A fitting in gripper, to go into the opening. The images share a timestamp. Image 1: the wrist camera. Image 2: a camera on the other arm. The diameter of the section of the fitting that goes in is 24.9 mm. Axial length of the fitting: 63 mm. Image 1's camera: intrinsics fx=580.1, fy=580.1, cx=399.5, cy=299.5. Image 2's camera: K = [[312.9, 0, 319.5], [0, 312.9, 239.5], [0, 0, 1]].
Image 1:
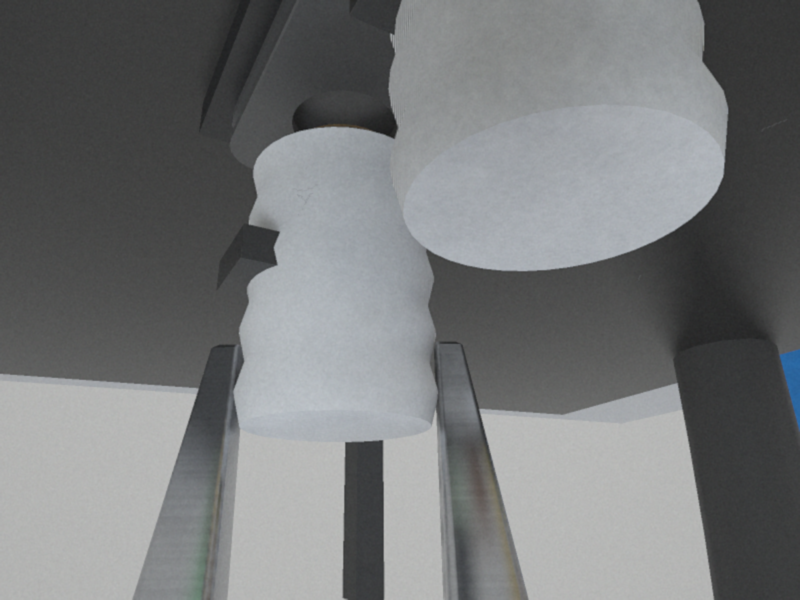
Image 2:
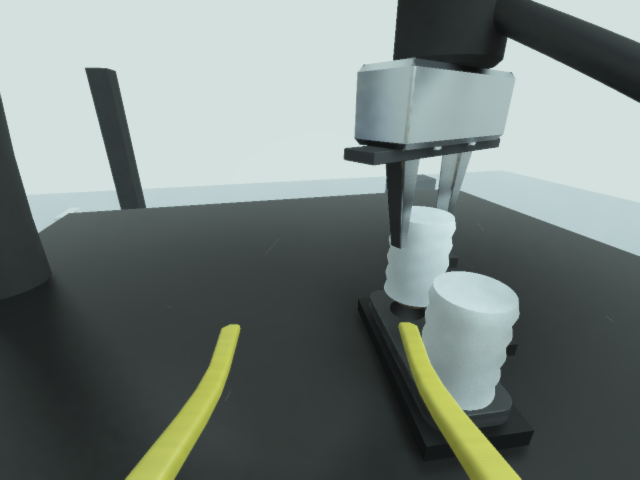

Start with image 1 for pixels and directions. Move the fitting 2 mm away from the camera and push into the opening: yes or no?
Yes. It's already straight, so go ahead.
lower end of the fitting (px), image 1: (343,156)
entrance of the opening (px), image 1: (344,127)
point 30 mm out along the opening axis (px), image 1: (342,236)
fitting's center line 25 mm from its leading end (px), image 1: (341,253)
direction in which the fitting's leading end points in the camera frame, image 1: [-0.02, -0.93, 0.37]
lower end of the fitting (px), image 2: (411,298)
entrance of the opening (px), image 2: (407,309)
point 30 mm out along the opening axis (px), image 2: (412,273)
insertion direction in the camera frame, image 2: [0.00, 0.92, 0.39]
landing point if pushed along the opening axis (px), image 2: (410,310)
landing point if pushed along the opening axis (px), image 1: (344,121)
